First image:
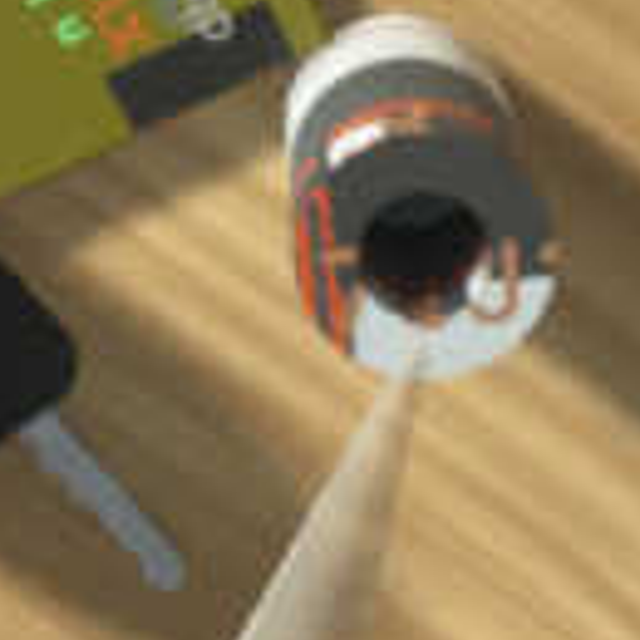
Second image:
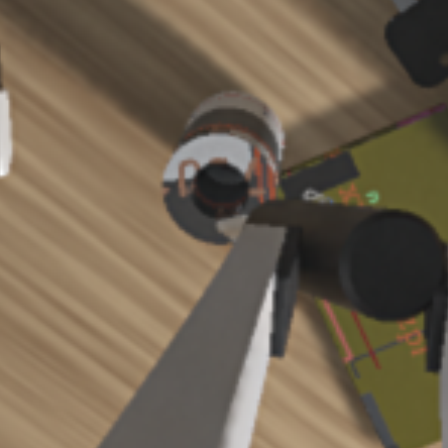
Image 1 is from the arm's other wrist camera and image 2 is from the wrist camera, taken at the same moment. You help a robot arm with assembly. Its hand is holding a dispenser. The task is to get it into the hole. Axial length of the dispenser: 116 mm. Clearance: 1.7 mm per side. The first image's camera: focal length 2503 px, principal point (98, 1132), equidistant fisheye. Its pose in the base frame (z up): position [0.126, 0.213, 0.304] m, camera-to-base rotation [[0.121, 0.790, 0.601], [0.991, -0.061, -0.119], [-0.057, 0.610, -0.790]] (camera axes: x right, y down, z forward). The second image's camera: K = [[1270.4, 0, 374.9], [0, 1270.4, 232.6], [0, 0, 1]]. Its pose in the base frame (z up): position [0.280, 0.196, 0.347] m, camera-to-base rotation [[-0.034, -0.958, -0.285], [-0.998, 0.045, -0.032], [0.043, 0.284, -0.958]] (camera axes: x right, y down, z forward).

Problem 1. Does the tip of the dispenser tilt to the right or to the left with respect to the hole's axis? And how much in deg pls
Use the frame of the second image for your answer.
11 degrees left
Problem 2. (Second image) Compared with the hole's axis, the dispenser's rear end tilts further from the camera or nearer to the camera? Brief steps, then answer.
Tip at (221, 225)
50 mm back along its center line: (275, 238)
If it were straight, that would be at (200, 304)
The difference has a component of 78.1 px nearer to the camera
At about 5.41 px/mm, that's 78.1 / 5.41 = 14.4 mm
Its rear end leans asin(14.4 / 50) = 17° that way, so its tip points further from the camera
Final answer: nearer
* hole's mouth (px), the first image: (424, 257)
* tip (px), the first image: (416, 353)
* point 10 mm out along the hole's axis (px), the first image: (431, 287)
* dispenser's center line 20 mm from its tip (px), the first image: (368, 477)
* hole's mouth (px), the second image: (219, 190)
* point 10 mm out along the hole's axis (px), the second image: (216, 201)
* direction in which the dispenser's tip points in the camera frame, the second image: [-0.31, -0.05, 0.95]
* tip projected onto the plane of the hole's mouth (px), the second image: (230, 190)
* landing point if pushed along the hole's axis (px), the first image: (400, 257)
